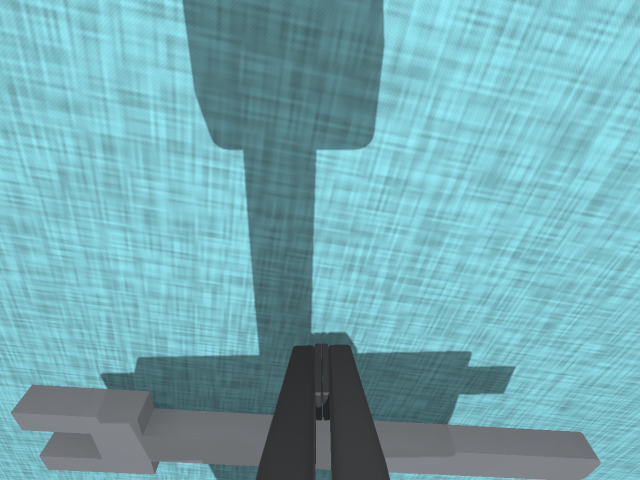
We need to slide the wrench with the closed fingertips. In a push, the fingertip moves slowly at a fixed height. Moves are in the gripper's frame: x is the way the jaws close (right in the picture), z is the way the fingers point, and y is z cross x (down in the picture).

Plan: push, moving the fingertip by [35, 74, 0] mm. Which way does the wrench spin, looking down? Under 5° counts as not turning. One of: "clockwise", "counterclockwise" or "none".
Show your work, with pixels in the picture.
The push goes from [322, 356] to [411, 474].
In the picture, it goes mostly down.
The center of mass is at [299, 442].
The push's line passes right of the center of mass.
Pushing down, right of the center of mass, turns it clockwise.
Answer: clockwise
